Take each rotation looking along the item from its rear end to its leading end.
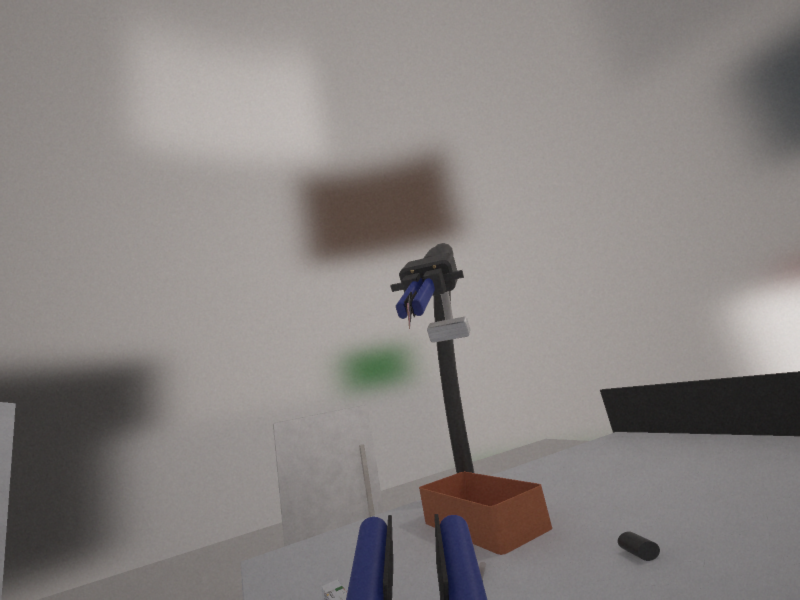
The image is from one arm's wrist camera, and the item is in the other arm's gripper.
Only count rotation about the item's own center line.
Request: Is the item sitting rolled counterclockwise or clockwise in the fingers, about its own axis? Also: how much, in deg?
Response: Counterclockwise, 11.9°
